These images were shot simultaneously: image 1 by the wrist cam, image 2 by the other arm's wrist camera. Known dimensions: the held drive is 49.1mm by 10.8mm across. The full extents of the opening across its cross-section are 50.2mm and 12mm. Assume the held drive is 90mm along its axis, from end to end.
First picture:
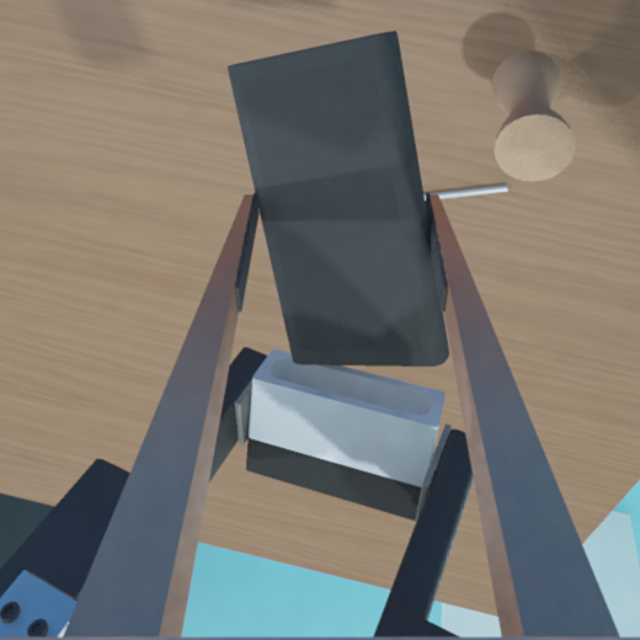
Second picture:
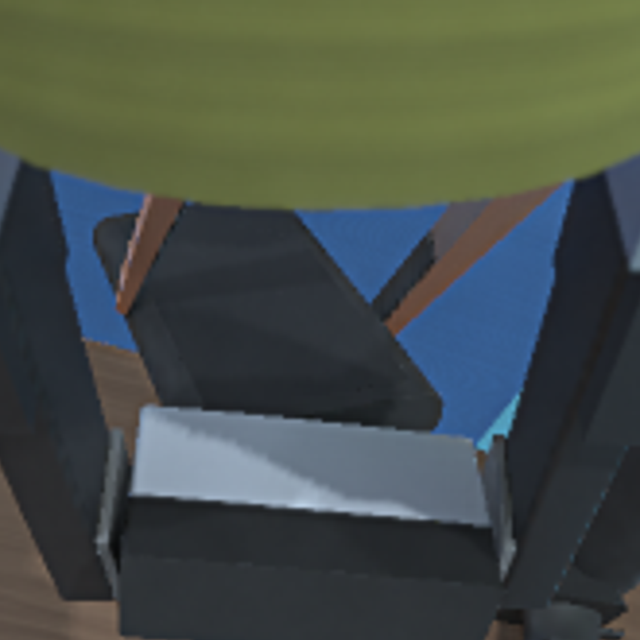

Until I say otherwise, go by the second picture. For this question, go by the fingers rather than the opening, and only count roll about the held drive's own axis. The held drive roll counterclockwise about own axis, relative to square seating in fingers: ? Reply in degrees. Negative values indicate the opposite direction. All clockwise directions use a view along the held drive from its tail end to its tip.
-22.6
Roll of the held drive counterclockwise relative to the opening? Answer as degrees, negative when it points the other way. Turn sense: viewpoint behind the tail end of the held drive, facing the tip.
-7.1
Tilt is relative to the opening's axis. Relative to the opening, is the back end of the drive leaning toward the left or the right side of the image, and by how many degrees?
Toward the left side, 18.6 degrees
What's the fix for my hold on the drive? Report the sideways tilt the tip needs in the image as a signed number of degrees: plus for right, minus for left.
-18.6°
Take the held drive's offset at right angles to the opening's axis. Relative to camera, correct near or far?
Near
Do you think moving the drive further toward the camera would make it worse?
No
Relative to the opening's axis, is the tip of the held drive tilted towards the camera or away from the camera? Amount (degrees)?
away, 1.3 deg
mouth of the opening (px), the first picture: [349, 385]
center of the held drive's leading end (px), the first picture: [368, 357]
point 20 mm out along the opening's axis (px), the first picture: [358, 327]
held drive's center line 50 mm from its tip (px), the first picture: [336, 195]
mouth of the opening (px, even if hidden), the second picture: [303, 461]
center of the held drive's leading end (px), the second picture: [321, 437]
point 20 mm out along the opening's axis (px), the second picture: [300, 392]
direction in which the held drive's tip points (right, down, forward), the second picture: [0.35, 0.69, -0.63]
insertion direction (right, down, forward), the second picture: [0.04, 0.74, -0.68]
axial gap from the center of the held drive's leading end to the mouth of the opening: 9.6 mm
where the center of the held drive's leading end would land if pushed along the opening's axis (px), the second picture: [324, 472]
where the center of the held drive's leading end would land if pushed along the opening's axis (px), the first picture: [364, 384]
